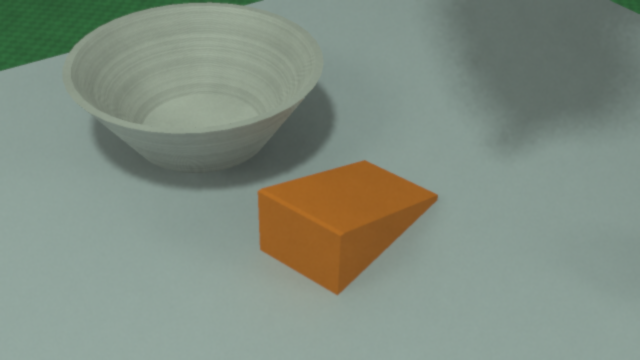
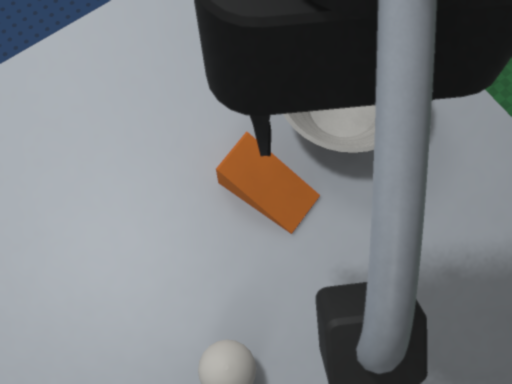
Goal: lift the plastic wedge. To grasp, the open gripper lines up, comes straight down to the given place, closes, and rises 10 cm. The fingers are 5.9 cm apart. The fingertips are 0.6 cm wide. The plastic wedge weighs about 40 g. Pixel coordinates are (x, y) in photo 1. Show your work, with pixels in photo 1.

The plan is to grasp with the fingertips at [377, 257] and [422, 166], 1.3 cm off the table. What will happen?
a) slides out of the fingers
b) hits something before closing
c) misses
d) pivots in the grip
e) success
Way in: clear.
The fingers overlap it by 0.6 cm from their tips.
They meet a corner or a slope.
That's too steep for friction to hold.
Answer: a
